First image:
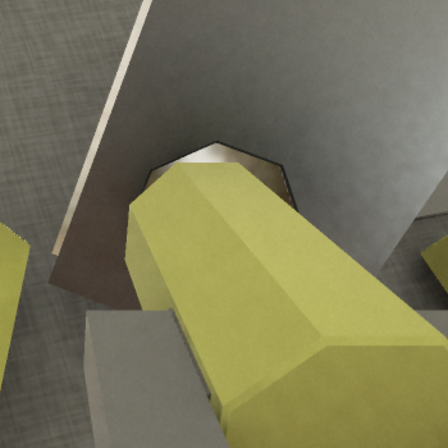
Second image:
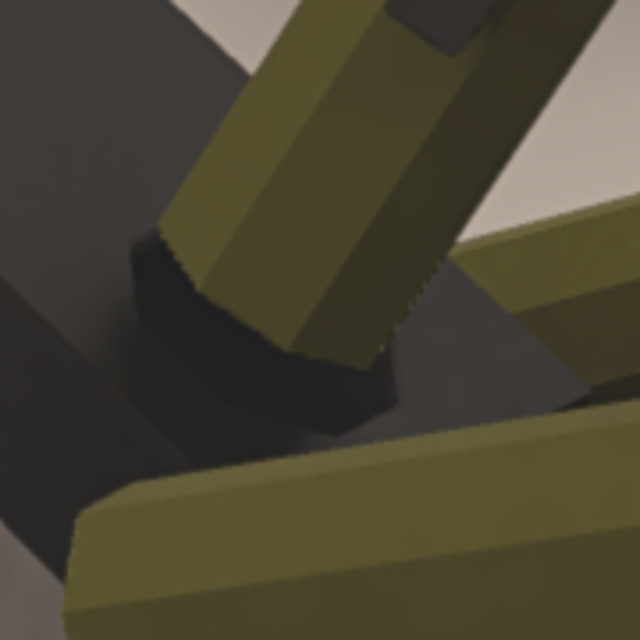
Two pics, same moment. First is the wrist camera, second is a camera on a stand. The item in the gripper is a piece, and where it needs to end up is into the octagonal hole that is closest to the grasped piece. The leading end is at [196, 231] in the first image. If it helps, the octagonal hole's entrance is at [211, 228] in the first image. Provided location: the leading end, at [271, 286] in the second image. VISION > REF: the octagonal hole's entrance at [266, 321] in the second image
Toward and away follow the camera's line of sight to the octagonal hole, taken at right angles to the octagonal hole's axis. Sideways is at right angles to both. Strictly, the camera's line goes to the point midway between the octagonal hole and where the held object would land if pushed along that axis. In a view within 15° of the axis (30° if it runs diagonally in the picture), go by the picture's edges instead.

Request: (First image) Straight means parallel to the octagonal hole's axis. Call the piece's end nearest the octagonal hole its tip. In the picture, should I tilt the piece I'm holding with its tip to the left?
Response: No
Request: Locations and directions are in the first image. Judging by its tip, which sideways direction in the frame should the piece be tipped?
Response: Right
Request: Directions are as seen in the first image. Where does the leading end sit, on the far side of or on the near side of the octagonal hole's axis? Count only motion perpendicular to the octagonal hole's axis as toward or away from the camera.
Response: near side
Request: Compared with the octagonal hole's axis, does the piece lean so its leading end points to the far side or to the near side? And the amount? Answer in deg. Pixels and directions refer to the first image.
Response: near side, 4°
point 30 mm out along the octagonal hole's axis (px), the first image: [220, 274]
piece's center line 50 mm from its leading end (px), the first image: [267, 334]
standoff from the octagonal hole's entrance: 7.9 mm
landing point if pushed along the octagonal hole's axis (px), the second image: [246, 328]
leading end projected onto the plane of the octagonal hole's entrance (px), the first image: [195, 221]
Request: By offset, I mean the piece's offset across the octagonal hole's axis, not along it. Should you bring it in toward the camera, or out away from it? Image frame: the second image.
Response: Out away from it
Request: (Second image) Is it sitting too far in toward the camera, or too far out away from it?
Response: Too far in toward the camera
